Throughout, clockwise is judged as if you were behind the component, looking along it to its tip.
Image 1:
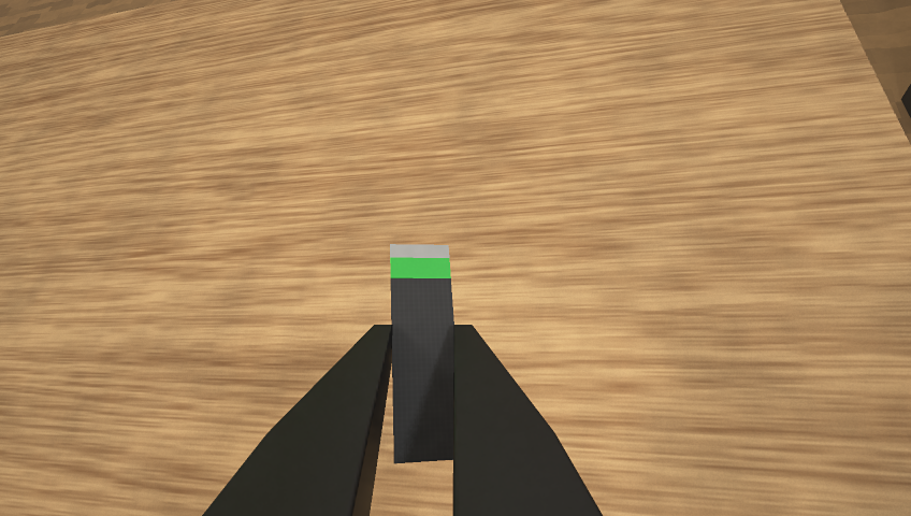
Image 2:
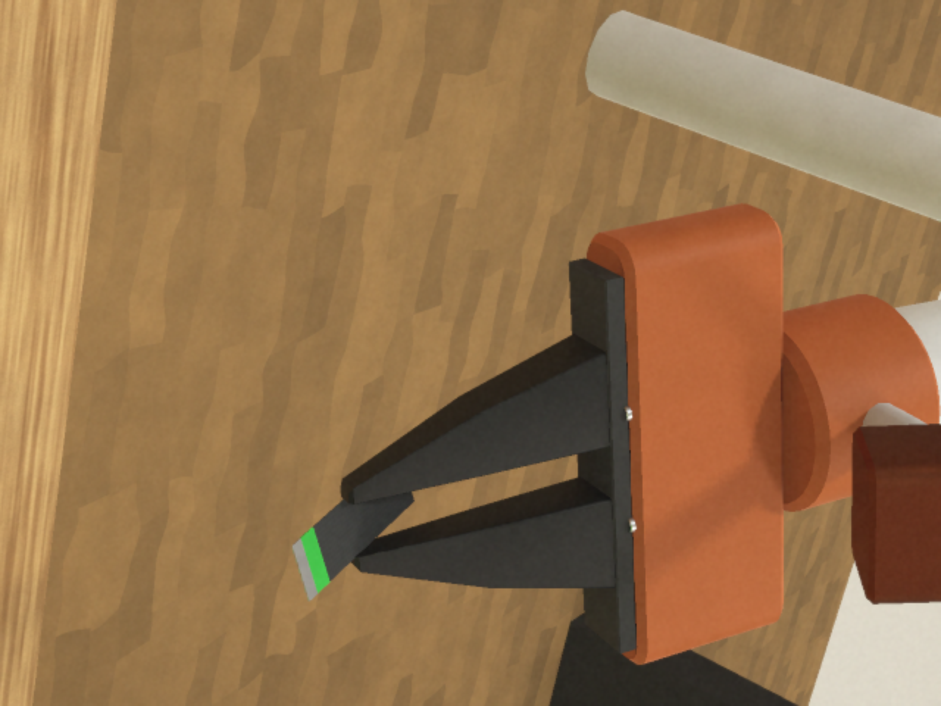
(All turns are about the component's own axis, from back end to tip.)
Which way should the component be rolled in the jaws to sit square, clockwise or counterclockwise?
counterclockwise

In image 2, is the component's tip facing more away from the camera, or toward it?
toward
